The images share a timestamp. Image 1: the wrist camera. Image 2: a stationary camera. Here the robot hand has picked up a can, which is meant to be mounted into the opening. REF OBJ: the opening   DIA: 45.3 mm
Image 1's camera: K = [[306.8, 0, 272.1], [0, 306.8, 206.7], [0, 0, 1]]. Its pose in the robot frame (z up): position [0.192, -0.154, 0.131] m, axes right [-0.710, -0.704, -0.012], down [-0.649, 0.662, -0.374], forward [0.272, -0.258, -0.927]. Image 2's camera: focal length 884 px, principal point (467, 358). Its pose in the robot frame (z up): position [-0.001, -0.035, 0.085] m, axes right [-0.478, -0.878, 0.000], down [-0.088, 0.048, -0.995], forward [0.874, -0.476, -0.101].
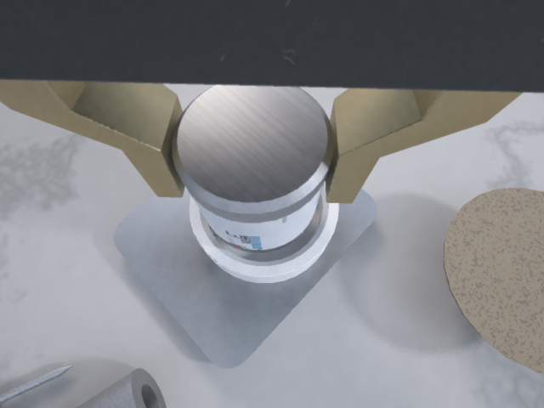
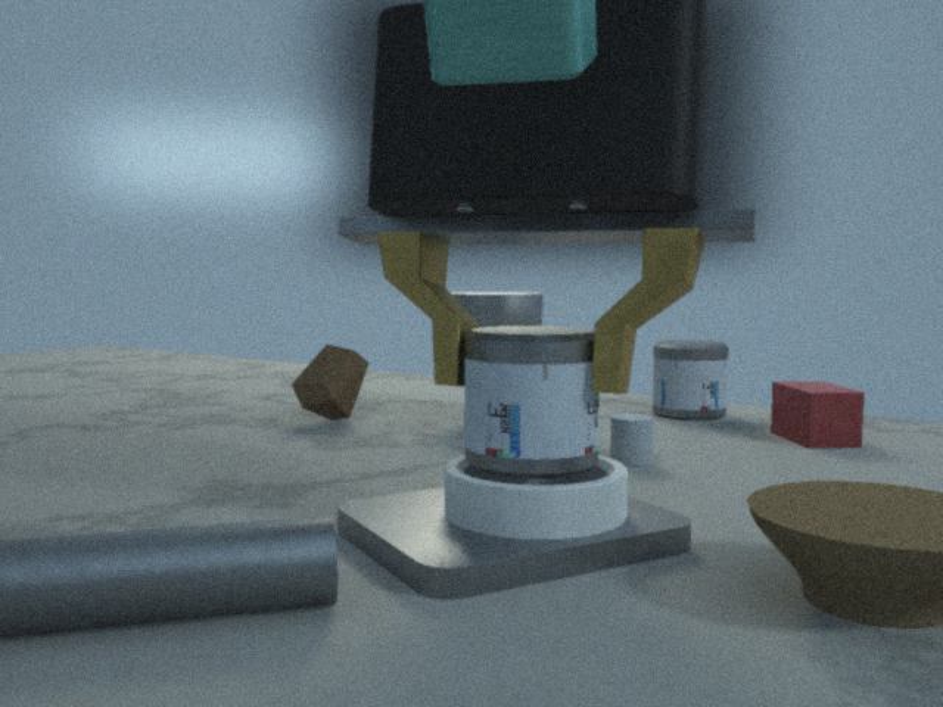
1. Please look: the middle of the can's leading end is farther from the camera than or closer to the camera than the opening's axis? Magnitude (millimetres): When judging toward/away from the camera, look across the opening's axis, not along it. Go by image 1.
farther, 0.6 mm

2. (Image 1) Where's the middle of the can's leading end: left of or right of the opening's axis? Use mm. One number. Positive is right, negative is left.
-1.4

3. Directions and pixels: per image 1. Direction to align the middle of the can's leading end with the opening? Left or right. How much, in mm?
right, 1.4 mm
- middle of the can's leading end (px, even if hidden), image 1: (260, 200)
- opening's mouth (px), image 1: (263, 201)
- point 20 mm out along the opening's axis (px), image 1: (261, 177)
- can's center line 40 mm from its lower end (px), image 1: (253, 139)
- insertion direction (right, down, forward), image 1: [0.01, 0.37, 0.93]
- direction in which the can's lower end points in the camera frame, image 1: [0.01, 0.37, 0.93]
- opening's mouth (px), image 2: (535, 466)
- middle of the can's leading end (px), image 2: (531, 464)
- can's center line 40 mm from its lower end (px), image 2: (532, 337)
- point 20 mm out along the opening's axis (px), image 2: (535, 402)
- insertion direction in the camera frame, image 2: [0.00, 0.99, 0.10]
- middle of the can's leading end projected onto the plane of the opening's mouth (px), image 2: (531, 465)
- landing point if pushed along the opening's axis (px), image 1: (260, 200)

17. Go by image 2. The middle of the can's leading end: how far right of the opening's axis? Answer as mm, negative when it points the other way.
-1.3
